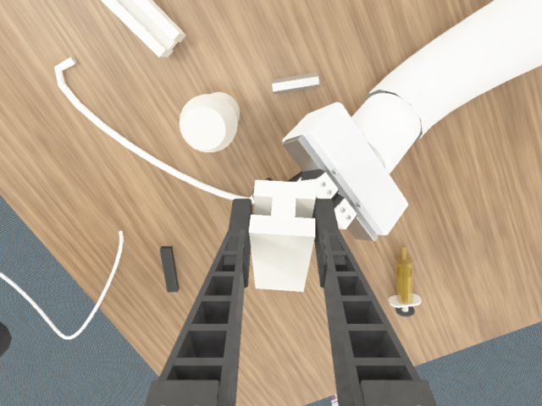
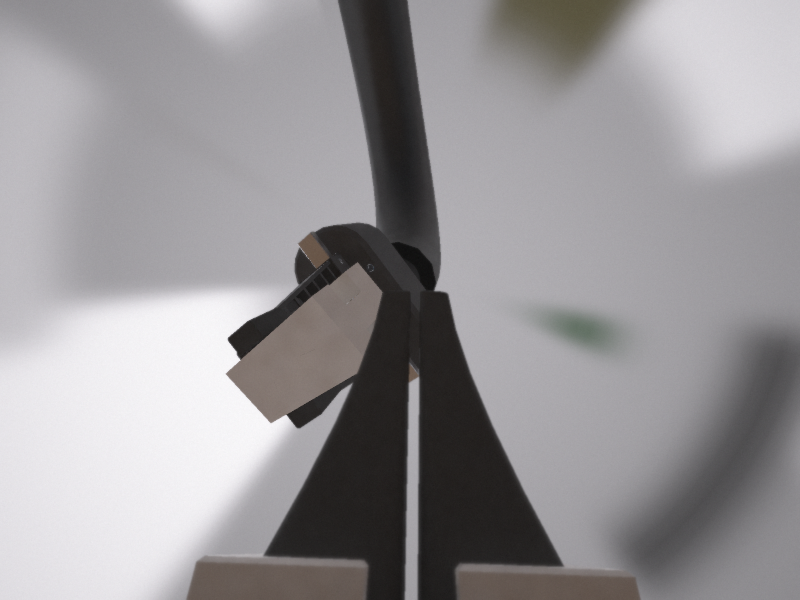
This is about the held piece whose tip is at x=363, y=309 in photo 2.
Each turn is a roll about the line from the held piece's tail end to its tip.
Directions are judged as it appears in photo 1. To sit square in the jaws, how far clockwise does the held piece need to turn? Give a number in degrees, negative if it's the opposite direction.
-4
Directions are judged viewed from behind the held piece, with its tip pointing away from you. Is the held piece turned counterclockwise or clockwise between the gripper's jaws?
clockwise
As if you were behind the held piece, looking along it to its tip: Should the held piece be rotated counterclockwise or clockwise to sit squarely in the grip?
counterclockwise
